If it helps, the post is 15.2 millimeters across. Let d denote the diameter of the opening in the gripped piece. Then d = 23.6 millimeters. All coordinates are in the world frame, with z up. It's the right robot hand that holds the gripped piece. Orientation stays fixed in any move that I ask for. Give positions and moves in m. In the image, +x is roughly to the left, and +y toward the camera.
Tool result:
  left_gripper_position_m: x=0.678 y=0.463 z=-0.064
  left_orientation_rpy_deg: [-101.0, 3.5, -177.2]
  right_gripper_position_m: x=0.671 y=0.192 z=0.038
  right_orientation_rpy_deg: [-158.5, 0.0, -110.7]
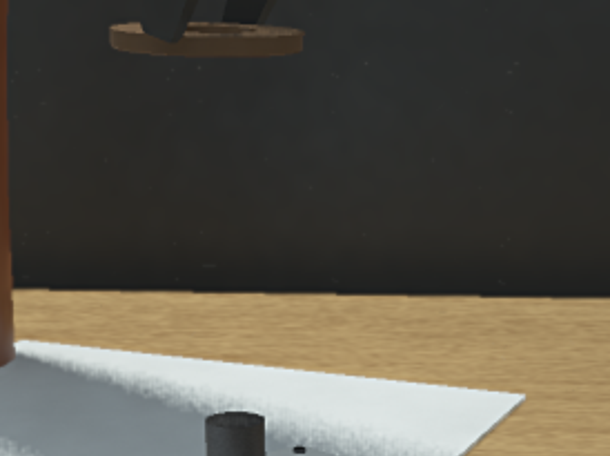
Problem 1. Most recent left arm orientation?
[-101.0, 3.5, -177.2]
